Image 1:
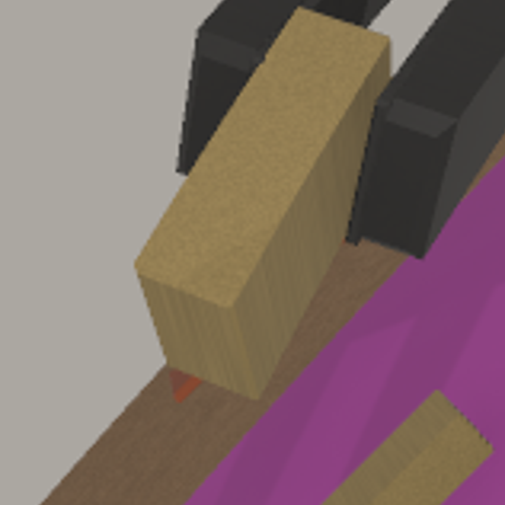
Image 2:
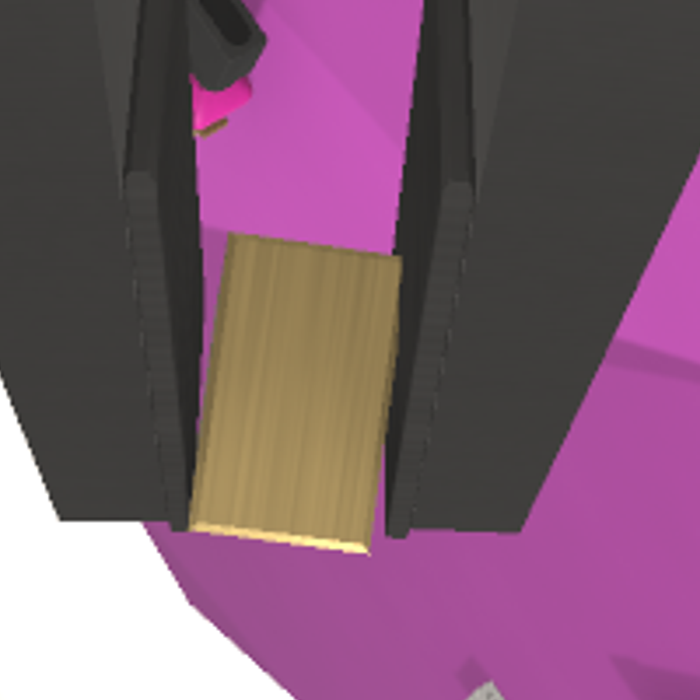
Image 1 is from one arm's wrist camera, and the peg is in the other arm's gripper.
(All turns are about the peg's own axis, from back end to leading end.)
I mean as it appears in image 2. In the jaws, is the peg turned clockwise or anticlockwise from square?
Clockwise
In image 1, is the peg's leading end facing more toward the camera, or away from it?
Toward
